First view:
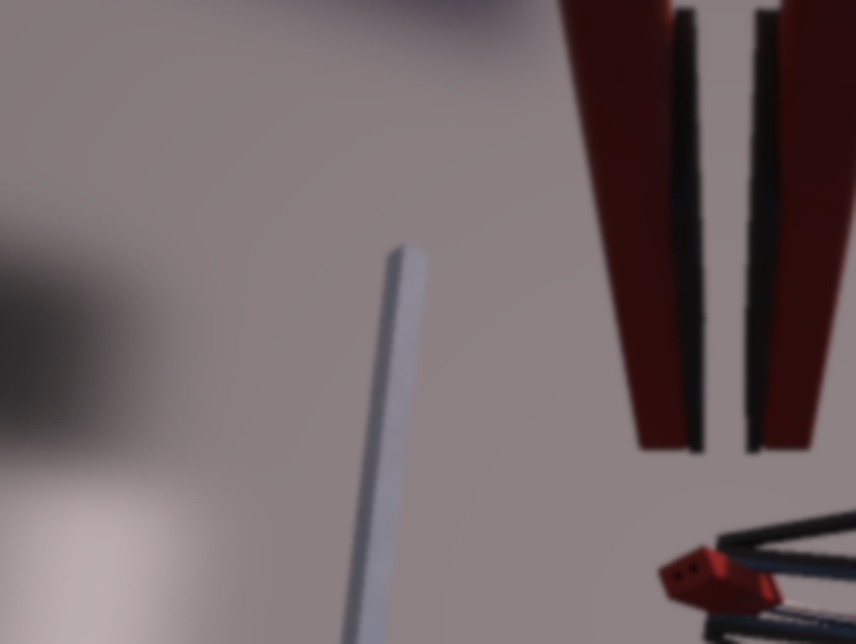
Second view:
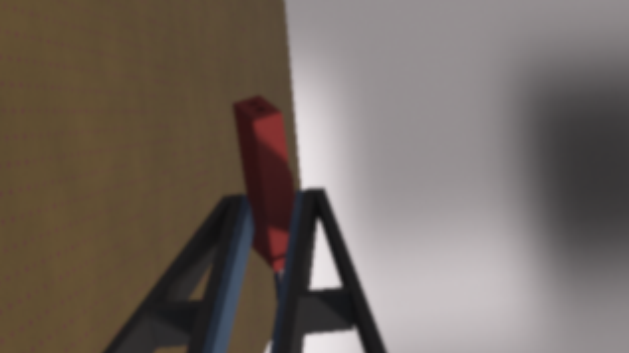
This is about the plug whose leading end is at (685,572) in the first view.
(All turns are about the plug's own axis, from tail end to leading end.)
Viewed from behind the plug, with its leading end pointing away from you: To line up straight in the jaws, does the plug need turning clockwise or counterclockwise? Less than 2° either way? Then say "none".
Counterclockwise

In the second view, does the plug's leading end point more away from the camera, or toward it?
Toward
